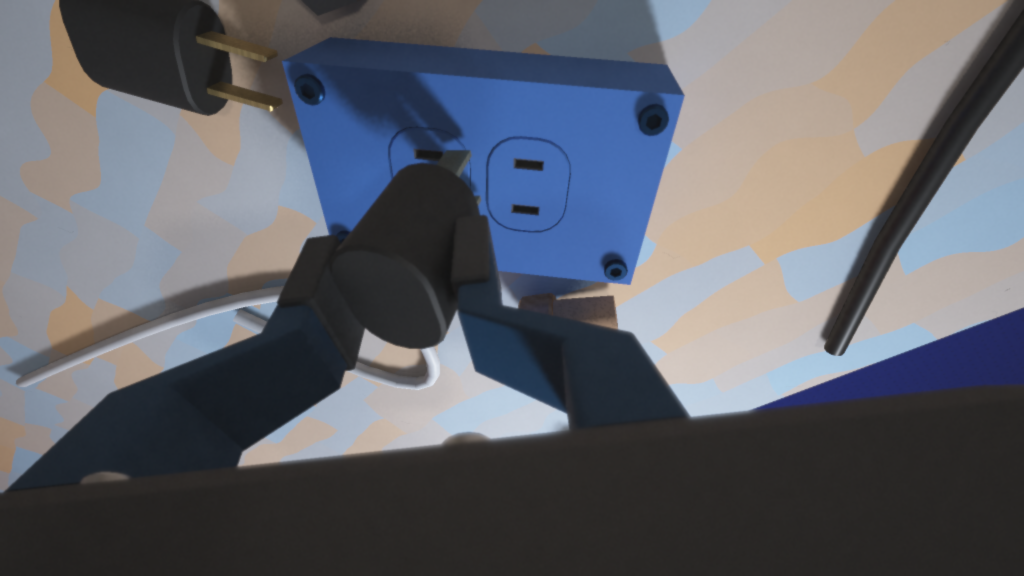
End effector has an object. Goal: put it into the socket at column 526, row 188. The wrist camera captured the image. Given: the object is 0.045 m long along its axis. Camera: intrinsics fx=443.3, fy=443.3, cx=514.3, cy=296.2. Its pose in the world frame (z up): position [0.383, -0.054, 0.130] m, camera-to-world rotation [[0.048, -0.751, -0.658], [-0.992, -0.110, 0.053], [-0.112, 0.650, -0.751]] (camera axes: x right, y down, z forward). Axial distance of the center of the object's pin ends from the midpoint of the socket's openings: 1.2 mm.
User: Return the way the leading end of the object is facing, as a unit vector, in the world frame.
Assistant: [0.12, -0.12, -0.99]
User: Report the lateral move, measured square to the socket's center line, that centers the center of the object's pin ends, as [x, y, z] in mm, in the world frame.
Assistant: [-2.4, -15.8, 0.0]
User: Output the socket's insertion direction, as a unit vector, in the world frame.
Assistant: [0.00, 0.00, -1.00]
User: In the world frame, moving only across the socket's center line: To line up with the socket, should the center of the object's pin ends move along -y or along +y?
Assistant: -y
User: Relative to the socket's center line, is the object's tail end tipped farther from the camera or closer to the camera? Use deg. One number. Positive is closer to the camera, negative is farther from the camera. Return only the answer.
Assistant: -8
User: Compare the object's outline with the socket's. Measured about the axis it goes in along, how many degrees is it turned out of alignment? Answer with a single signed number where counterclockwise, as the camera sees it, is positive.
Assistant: +9 degrees
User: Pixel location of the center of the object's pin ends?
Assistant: (465, 175)
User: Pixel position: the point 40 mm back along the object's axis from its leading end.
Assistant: (400, 285)
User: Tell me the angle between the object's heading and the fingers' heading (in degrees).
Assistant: 17 degrees
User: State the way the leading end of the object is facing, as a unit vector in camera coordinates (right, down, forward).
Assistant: [0.24, -0.71, 0.66]
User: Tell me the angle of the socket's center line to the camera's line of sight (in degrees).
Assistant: 27 degrees
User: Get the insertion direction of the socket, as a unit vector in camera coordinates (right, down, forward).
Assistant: [0.11, -0.65, 0.75]
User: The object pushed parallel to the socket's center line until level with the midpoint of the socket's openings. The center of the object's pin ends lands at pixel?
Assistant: (465, 173)
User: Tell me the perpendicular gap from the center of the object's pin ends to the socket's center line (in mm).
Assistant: 16.0 mm
